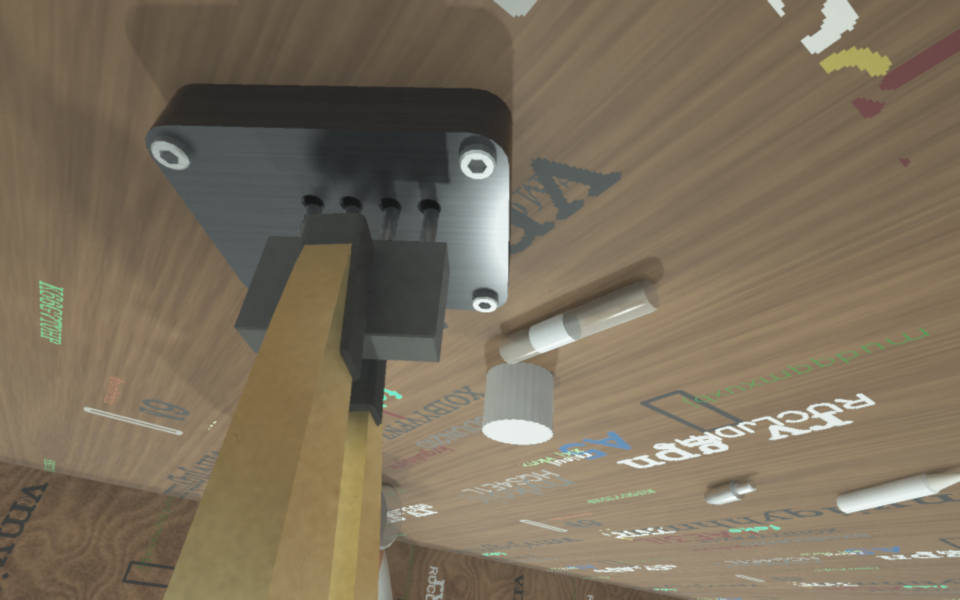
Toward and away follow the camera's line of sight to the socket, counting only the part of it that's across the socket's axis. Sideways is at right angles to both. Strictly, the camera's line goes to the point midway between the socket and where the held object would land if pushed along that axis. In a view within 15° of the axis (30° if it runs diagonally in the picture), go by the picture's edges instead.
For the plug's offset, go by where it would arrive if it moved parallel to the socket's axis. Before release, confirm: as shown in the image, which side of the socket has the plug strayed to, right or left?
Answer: Right
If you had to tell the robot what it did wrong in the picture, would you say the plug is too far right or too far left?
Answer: I'd say it's too far right.
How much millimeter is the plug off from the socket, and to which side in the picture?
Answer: 0.7 mm to the right
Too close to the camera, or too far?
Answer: Too far.
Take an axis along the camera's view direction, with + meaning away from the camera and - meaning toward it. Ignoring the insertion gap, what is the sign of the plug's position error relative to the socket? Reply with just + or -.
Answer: +
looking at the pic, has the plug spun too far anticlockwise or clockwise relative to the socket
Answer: clockwise
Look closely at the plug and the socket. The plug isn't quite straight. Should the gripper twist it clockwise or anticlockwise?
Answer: anticlockwise
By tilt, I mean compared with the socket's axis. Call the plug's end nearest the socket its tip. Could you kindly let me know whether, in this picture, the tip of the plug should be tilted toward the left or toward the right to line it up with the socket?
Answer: The tip should be tilted toward the right.
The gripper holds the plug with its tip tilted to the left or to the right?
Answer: The tip is tilted to the left.
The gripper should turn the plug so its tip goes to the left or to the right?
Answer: So the tip goes to the right.
